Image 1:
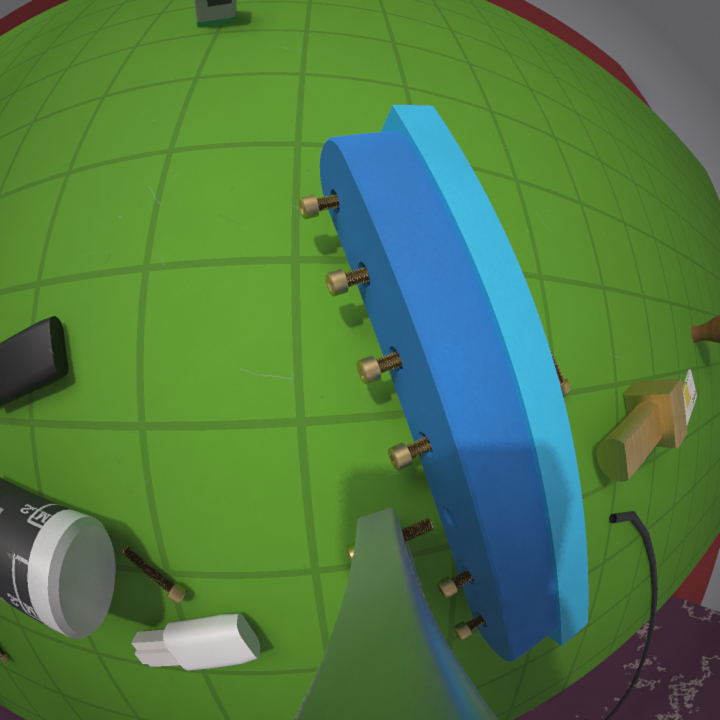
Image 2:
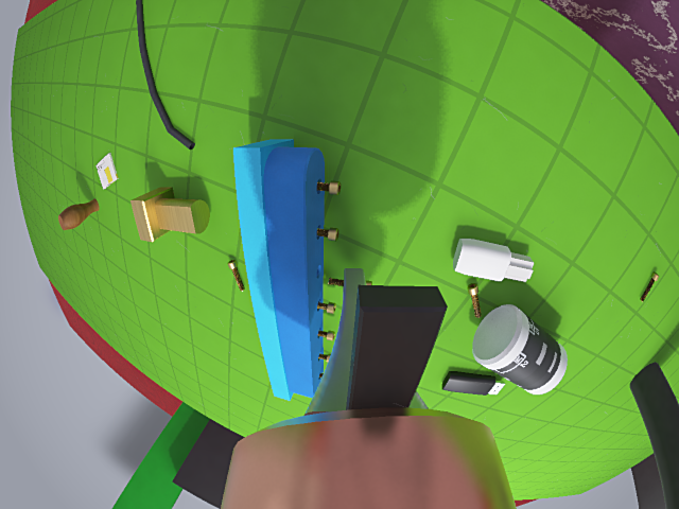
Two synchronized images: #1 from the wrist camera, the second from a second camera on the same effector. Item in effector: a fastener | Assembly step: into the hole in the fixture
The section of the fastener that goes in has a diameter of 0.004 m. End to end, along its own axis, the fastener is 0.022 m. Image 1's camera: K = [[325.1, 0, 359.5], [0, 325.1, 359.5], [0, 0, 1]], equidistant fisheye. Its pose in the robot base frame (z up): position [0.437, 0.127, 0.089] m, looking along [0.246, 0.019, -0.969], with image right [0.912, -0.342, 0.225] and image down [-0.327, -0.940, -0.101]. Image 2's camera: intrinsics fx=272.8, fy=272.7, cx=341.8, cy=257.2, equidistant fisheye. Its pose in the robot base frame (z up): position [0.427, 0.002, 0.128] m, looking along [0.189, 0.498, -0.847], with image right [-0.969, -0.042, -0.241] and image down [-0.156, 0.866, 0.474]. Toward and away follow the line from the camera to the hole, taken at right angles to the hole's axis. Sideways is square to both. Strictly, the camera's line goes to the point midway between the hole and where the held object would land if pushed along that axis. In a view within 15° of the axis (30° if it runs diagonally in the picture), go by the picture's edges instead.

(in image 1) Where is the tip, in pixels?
(430, 523)

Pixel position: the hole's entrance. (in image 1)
(449, 517)

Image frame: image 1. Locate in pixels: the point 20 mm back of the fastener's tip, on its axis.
(358, 553)

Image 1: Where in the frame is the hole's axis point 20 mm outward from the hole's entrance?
(383, 550)

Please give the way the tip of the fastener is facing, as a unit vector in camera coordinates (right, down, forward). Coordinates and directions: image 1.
[0.93, -0.32, 0.18]

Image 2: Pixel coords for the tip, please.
(329, 281)

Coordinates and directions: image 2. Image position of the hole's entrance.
(318, 271)

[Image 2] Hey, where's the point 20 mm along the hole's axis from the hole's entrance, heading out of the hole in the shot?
(356, 278)

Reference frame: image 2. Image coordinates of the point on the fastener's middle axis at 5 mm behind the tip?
(338, 282)

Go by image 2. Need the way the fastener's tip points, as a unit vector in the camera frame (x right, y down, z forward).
[-0.98, -0.13, 0.12]

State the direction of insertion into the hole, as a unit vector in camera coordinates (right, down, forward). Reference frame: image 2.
[-0.97, -0.16, 0.19]

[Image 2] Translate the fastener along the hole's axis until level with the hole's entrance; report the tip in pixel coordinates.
(317, 278)

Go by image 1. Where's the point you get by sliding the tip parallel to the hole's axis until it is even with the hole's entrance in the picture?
(451, 512)

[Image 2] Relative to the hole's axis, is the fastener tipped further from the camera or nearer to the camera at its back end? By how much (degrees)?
further, 4°

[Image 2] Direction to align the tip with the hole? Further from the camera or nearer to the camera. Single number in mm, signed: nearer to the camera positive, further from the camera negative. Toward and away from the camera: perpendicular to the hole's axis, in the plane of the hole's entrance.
-0.4

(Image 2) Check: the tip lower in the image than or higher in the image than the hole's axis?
lower

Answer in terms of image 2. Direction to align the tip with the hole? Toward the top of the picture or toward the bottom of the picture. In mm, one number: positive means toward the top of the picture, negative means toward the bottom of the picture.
3.8

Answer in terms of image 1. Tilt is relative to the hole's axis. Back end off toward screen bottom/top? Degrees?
Toward screen top, 3°

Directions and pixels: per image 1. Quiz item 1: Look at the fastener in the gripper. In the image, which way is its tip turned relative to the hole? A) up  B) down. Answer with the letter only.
B
